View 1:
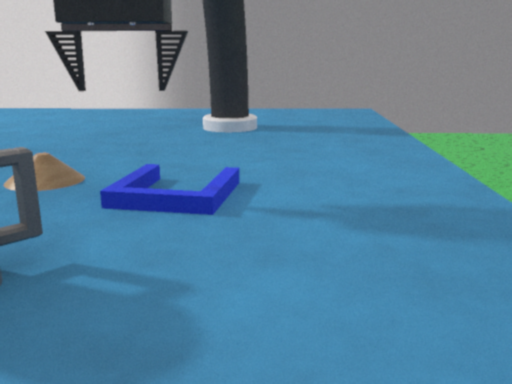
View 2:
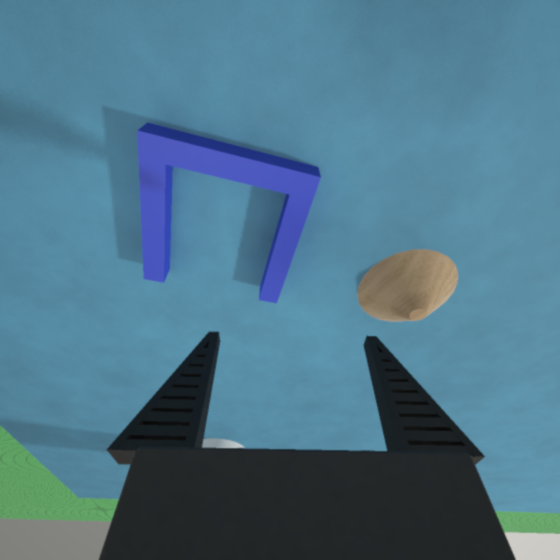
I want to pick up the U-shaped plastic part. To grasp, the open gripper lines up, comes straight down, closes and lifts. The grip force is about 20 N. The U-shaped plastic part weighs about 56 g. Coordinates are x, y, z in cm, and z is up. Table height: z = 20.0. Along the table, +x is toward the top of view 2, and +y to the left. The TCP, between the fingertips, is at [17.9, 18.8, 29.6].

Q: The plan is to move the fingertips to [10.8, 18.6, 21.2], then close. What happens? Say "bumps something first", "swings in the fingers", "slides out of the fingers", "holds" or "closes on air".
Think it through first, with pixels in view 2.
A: Open fingertips: [249, 310] and [330, 313]
Their height above the table: 1.2 cm
Way in: clear.
Between the pads: nothing. They close 1.0 cm to the side of it.
Answer: closes on air

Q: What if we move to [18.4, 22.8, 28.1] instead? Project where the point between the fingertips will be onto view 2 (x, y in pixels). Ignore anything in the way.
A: [206, 307]

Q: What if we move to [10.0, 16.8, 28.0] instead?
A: [317, 394]

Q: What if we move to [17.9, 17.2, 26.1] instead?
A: [319, 287]

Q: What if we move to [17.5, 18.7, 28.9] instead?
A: [292, 332]

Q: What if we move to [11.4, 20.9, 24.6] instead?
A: [257, 340]

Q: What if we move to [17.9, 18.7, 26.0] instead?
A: [291, 285]

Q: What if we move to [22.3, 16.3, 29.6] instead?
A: [364, 260]
